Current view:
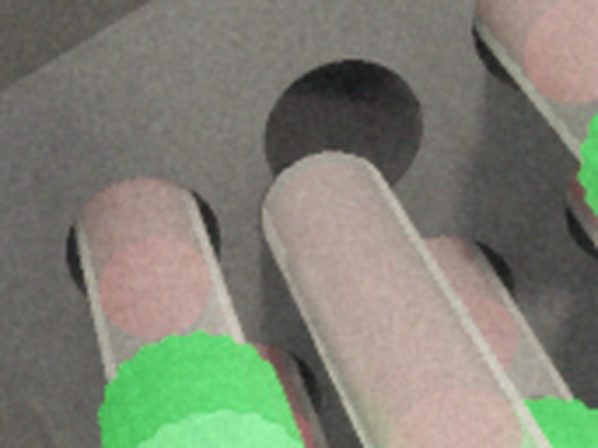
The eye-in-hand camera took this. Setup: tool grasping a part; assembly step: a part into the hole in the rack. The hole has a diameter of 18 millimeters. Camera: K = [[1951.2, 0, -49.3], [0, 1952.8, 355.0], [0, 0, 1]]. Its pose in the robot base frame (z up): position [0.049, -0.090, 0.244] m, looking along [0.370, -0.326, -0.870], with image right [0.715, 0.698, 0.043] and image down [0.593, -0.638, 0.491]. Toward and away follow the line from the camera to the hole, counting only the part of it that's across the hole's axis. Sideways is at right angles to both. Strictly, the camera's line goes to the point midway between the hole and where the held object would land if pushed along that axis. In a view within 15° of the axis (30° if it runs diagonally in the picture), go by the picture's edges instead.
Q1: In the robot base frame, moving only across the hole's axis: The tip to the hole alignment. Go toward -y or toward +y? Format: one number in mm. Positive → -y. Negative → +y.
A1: -7.1
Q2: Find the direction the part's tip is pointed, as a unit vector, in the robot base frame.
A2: [-0.02, -0.01, -1.00]
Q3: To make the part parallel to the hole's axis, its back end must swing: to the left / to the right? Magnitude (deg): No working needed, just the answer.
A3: 1.1° left
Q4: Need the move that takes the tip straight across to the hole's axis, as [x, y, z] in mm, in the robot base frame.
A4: [-4.7, 7.1, 0.0]
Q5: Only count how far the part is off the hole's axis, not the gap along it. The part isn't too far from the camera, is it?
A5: Yes, it is.
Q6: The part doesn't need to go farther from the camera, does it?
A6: No, it doesn't.
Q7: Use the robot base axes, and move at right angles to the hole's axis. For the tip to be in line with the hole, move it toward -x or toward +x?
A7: -x
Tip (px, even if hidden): [324, 208]
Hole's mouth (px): [343, 135]
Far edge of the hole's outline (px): [375, 197]
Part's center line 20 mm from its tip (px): [368, 290]
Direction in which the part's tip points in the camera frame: [-0.07, -0.49, 0.87]
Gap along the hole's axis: 1.2 mm
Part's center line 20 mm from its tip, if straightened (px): [363, 289]
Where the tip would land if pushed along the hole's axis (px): [321, 203]
